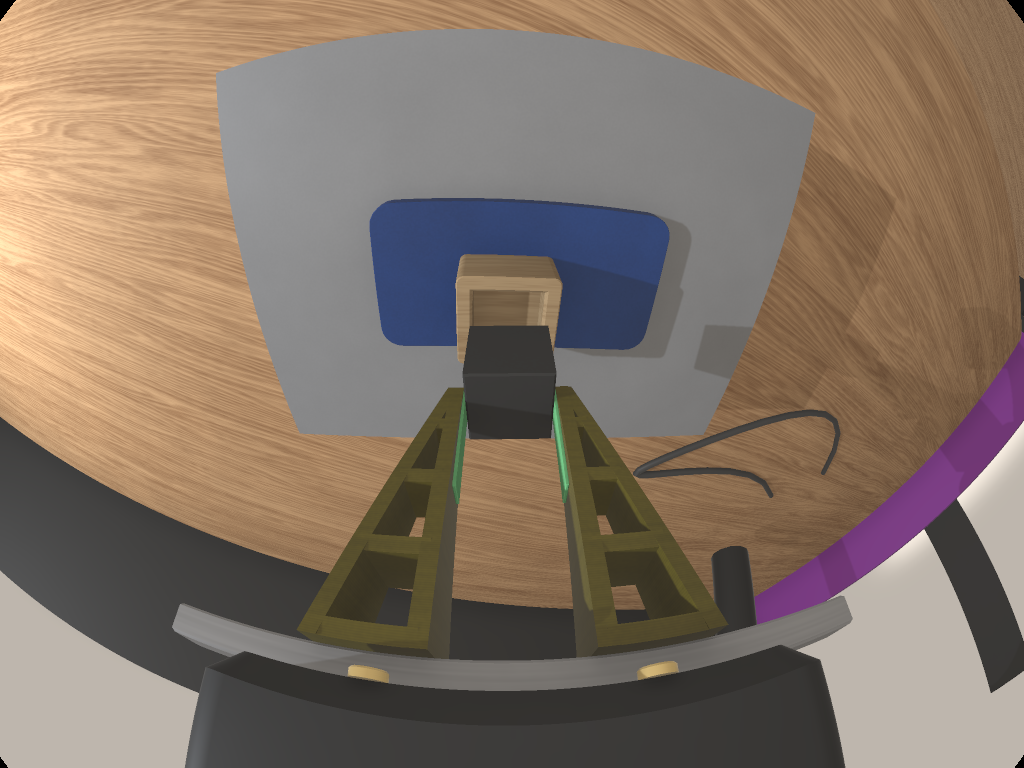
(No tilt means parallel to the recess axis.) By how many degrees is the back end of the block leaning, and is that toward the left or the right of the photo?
2°, toward the left.
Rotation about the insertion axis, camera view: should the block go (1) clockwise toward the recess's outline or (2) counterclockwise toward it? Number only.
1
